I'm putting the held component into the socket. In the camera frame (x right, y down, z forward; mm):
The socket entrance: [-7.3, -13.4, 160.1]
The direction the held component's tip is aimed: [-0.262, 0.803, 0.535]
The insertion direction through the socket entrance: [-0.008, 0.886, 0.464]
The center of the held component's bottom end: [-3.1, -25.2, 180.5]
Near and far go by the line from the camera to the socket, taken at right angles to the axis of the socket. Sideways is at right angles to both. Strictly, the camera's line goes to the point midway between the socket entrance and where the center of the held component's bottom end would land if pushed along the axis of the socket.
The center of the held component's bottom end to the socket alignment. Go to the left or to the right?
left
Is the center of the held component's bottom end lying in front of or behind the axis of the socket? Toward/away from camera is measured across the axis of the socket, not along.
behind
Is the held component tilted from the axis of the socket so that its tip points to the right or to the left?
left
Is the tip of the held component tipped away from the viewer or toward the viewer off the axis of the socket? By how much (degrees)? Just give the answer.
away, 6°
